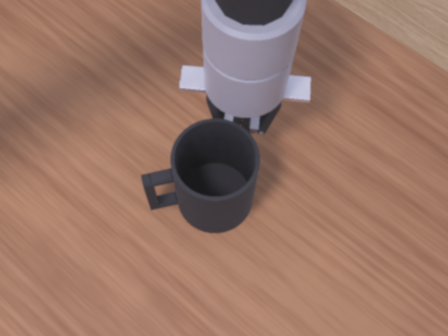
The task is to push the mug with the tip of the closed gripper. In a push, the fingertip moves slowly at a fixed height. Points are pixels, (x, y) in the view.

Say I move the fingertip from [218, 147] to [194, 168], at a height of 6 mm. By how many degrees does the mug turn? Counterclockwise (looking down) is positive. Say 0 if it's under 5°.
17
